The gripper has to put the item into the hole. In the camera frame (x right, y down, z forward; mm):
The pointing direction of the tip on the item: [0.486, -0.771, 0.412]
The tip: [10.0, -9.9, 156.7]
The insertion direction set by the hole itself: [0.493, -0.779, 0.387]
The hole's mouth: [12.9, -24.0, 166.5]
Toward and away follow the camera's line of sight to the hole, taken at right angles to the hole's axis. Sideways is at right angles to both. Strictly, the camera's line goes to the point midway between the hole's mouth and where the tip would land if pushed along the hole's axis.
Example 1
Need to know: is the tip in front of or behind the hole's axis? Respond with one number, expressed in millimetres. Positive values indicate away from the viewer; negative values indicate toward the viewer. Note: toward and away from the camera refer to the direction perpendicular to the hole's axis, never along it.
-3.8
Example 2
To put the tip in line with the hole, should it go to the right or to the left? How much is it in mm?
5.2 mm left
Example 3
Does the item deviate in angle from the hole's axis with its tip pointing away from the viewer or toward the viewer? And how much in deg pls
2° away
